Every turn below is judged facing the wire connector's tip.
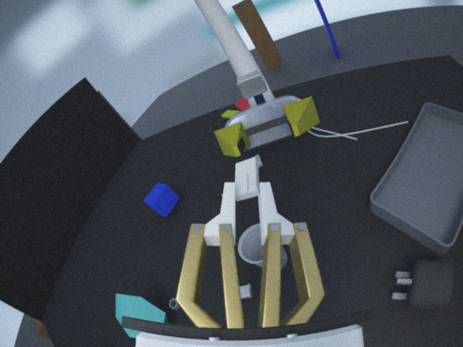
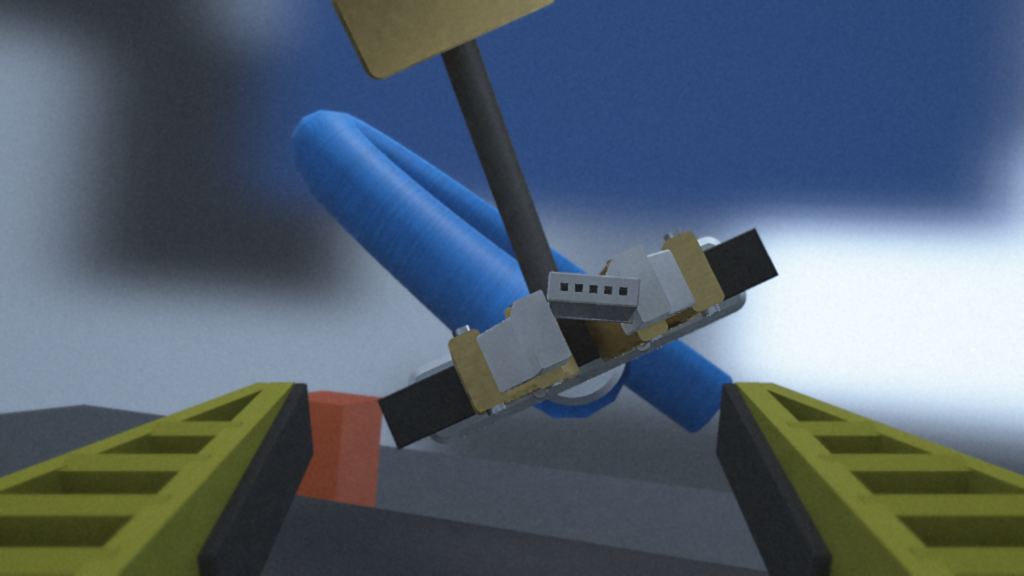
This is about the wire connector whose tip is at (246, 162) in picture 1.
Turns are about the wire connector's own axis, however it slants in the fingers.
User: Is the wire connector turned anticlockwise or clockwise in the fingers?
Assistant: Clockwise
